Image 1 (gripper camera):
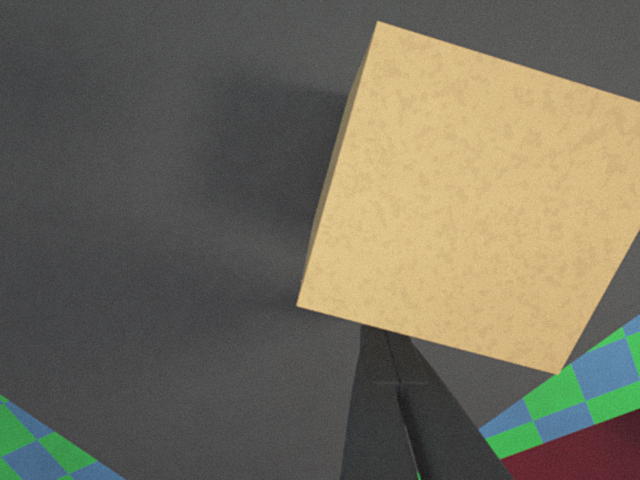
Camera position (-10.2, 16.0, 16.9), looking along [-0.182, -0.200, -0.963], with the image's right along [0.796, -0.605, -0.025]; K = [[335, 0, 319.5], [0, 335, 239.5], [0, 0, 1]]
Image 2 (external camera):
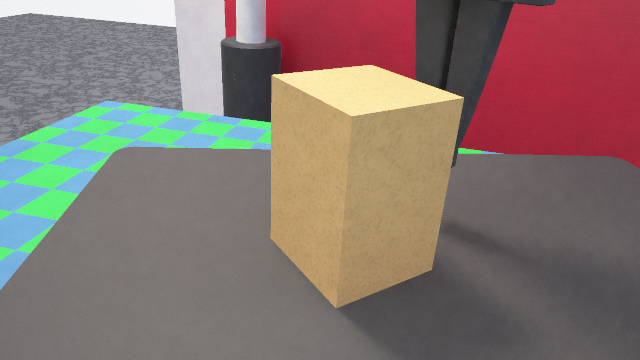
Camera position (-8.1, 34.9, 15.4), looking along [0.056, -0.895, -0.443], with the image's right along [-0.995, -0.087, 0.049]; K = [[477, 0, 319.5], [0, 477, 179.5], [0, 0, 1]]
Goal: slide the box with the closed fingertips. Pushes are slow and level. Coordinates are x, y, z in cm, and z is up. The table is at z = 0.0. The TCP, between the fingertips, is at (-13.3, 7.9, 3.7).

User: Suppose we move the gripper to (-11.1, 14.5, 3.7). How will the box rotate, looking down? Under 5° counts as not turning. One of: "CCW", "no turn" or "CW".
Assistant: CW
